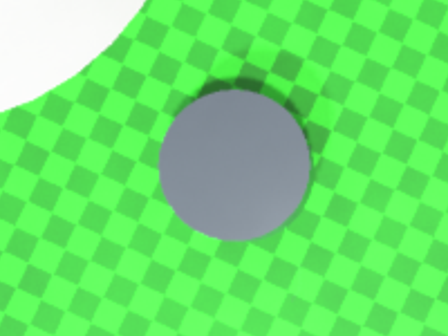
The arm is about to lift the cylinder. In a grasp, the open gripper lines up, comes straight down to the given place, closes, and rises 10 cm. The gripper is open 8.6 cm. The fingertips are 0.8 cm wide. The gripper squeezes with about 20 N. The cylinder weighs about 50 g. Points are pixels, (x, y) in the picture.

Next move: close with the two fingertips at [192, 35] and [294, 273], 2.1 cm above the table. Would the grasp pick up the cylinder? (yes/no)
yes
